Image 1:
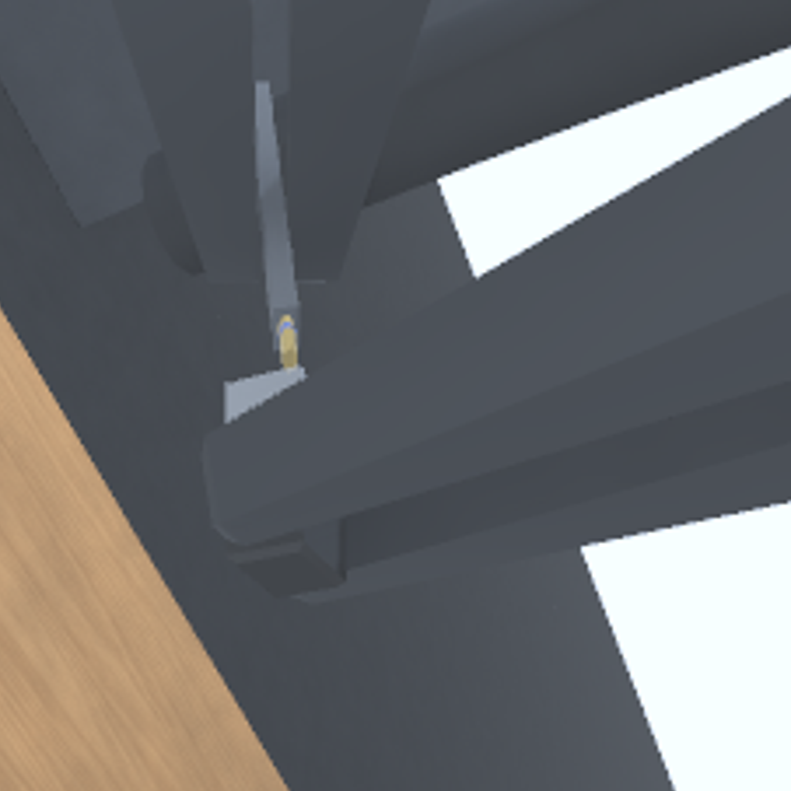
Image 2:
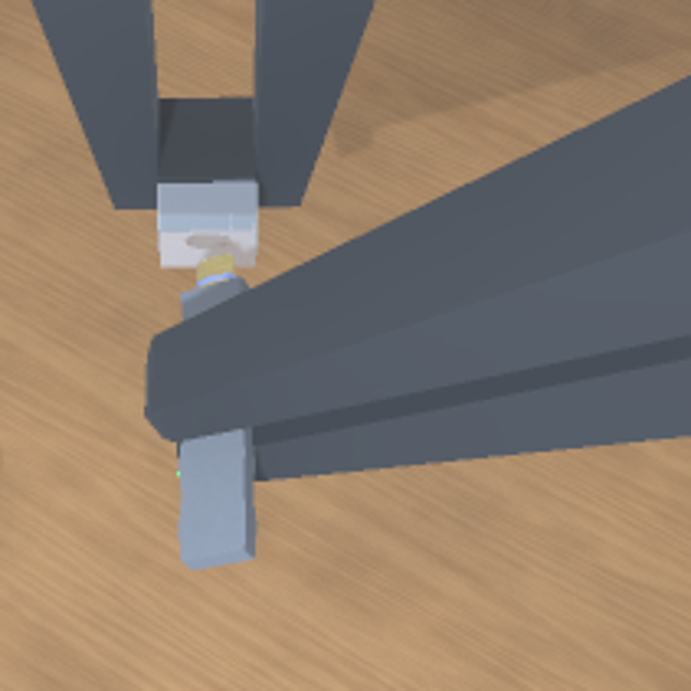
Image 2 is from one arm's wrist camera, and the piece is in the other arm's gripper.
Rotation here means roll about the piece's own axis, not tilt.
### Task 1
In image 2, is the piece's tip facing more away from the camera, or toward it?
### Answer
Away
